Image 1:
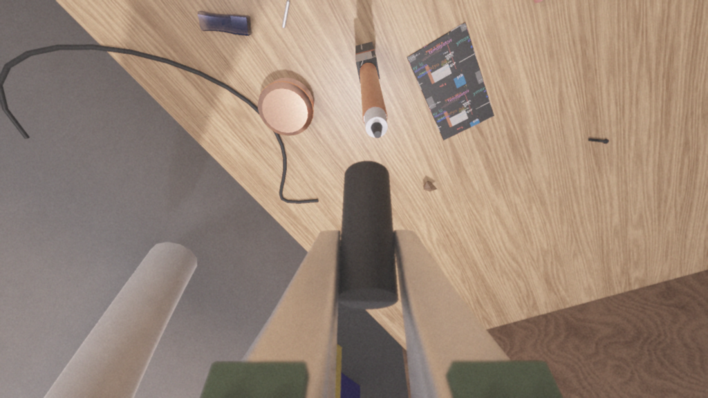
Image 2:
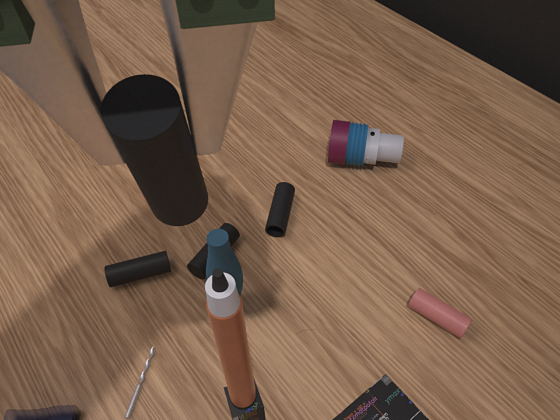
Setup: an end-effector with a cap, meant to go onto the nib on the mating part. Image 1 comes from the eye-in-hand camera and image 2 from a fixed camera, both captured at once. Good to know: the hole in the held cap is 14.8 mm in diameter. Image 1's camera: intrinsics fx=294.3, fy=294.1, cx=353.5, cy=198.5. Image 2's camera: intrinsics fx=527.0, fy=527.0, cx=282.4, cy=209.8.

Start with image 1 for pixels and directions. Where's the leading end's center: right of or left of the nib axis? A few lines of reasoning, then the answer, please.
Leading end at (366,176), nib at (377,134)
Gap along the axis ≈ 42.4 mm
Pushed straight on, it lands at (363,132)
Its miss has a component of 13.4 px left
Scale that way ≈ 1.91 px/mm
Offset = 13.4 / 1.91 = 7.0 mm
Answer: Left
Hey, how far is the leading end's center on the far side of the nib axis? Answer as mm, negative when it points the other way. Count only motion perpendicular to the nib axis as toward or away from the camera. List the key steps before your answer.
Image 1: leading end at (366,176), nib at (377,134)
Image 2: leading end at (179,200), nib at (217,272)
Let g be the gap along the axis, d the offset away from image 1's camera, and s the offset to the right in image 1
s ≈ -7.0 mm
In image 1 it looks 15.6 mm out along the axis: 0.43 g + 0.9 d + 0.05 s = 15.6
In image 2 it looks 25.1 mm out along the axis: 0.55 g - 0.83 d + 0.02 s = 25.1
Solving: g = 42.2 mm, d = -2.4 mm
Answer: -2.4
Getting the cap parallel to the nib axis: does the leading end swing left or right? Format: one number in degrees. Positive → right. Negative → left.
-3
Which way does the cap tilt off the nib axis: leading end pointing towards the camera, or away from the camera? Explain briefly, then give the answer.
If it were straight, the cap would be seen about 33° from end-on
It's seen about 48° from end-on
Its back end leans 48 - 33 = 15° away from the camera, so its leading end points towards the camera
Answer: Towards
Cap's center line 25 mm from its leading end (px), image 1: (367,228)
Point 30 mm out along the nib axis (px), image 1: (382,163)
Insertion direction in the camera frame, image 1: [0.00, -0.60, 0.80]
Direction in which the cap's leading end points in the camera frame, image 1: [0.02, -0.79, 0.62]
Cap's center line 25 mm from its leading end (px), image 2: (163,161)
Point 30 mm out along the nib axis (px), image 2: (207,224)
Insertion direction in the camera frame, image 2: [0.02, 0.63, 0.77]
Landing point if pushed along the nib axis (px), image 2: (198,272)
